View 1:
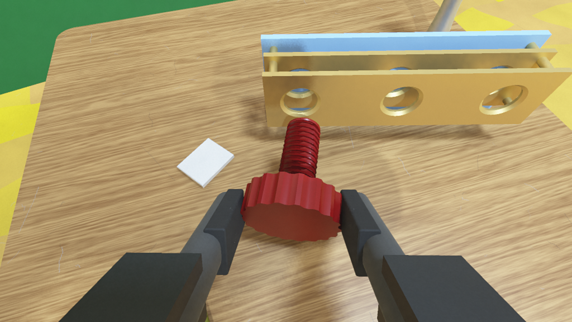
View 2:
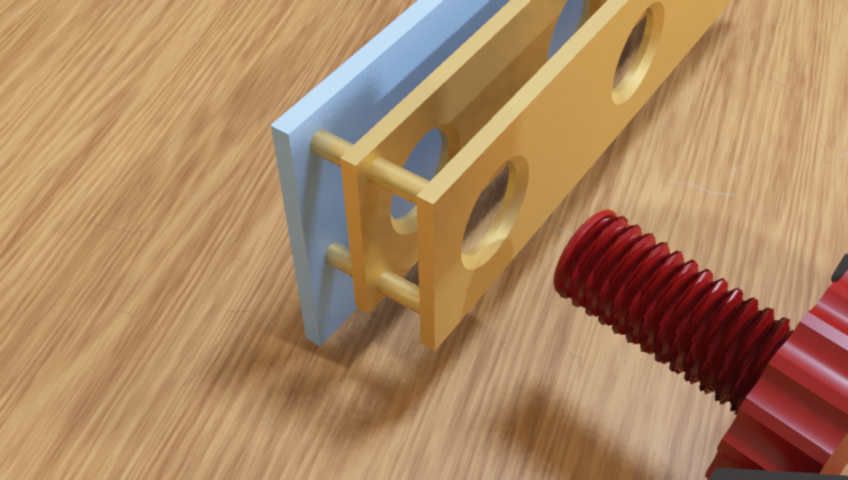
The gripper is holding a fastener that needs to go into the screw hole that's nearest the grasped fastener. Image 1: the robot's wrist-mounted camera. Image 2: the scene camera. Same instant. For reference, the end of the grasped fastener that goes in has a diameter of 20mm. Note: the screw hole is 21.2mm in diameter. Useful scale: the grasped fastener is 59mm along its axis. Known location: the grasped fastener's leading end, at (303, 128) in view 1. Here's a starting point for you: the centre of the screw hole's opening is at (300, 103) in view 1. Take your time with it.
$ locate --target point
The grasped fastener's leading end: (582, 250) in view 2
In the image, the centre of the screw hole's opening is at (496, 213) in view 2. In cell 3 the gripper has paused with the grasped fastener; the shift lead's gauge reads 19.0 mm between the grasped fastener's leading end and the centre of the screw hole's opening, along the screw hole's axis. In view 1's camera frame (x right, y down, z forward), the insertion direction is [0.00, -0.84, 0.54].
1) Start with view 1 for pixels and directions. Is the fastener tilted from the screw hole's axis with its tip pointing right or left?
right

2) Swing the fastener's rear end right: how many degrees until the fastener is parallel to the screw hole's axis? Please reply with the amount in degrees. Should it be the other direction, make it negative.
9

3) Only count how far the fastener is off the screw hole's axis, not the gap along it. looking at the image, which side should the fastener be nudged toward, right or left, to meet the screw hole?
left

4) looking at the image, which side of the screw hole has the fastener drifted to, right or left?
right
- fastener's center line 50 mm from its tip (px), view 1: (292, 207)
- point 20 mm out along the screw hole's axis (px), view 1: (301, 128)
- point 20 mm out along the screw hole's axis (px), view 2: (583, 255)
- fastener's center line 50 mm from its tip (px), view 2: (814, 400)
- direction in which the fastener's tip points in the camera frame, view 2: [-0.72, -0.51, 0.47]
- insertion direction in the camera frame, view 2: [-0.82, -0.42, 0.39]
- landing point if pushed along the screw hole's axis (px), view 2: (499, 210)
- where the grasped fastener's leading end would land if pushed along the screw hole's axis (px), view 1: (302, 103)
